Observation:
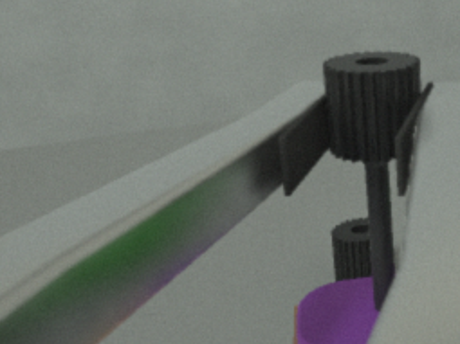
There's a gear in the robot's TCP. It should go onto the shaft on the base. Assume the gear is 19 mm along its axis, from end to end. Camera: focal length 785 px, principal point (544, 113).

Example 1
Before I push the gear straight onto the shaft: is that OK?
Yes. It's lined up and straight, so slide it straight on.
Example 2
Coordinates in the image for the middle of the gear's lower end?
(377, 147)
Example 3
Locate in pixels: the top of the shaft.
(376, 163)
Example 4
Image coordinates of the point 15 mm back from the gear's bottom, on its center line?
(372, 78)
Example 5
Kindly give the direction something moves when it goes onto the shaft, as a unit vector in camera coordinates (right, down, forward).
[0.00, 0.96, 0.29]
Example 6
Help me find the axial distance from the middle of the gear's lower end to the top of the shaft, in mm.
3.6 mm
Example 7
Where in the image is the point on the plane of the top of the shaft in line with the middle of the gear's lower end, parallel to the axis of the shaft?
(378, 163)
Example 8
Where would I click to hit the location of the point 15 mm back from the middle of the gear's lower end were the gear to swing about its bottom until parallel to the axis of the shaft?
(372, 78)
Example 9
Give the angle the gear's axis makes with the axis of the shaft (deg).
0°
